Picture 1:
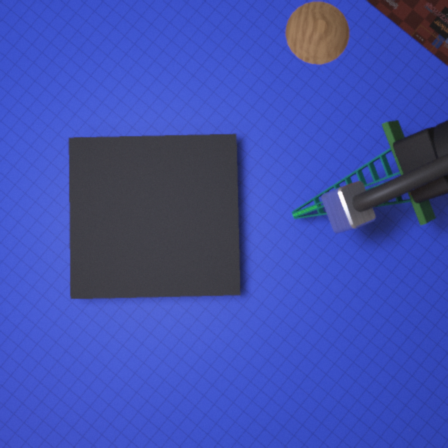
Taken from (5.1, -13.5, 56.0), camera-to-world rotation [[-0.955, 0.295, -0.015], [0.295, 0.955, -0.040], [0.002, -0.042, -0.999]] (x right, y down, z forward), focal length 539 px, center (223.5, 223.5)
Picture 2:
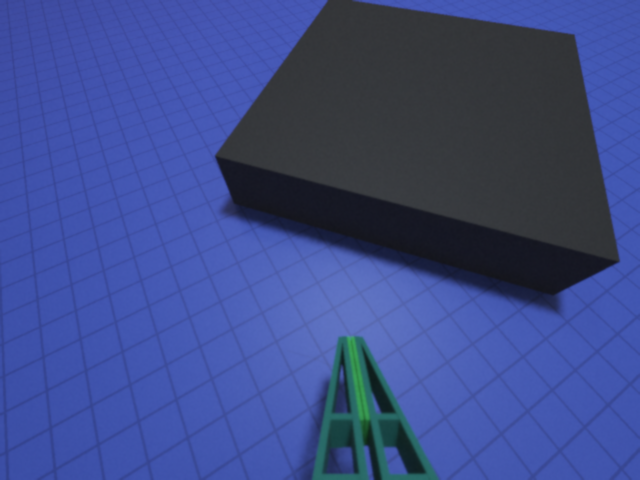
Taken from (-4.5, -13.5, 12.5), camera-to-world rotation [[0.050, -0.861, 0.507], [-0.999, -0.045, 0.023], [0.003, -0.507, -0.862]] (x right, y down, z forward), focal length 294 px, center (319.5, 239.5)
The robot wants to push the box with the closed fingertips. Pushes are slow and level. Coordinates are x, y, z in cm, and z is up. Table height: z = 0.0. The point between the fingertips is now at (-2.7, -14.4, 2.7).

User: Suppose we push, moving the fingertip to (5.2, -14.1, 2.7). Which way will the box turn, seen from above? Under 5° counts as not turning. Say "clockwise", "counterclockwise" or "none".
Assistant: clockwise

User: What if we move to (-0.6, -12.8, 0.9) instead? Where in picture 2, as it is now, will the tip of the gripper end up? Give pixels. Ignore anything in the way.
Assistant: (305, 300)
